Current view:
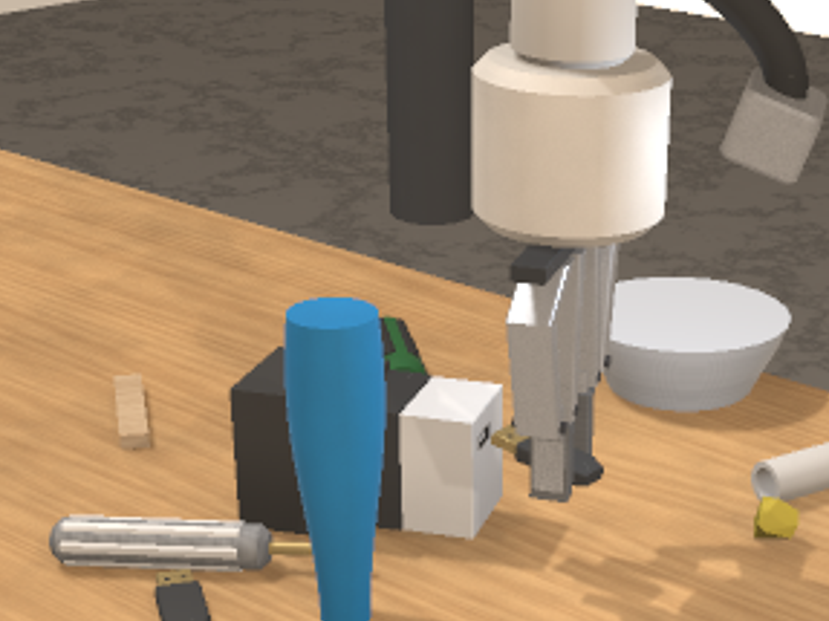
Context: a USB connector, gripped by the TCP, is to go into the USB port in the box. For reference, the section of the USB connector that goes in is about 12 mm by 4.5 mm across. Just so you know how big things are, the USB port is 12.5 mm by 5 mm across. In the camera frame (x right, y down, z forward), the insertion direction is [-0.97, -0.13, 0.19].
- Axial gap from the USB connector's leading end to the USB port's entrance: 8.6 mm

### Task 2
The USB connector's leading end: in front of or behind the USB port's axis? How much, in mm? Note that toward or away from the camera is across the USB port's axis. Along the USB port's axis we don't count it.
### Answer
Hard to tell from this view: probably between 17.0 mm in front and 0.0 mm. A closer look or another angle would help.
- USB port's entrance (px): (484,436)

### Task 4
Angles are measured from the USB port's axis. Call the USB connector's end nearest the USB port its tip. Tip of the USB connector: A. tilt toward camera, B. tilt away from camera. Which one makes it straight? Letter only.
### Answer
A

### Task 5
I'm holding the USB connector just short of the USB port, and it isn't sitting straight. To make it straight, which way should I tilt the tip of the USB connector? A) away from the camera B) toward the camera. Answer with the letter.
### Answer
B

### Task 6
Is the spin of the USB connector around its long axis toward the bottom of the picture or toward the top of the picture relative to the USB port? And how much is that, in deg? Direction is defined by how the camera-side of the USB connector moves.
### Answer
Unclear from this view: probably between 7° up and 34° down. A closer look or another angle would help.
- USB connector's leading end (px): (500,433)

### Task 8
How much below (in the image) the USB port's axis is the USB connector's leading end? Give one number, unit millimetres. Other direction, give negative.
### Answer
-1.9

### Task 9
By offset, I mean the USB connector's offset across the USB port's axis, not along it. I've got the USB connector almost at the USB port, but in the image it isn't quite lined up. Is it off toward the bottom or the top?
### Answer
top
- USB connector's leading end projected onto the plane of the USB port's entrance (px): (478,430)
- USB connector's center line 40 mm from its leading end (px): (590,475)
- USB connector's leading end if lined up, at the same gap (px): (506,439)
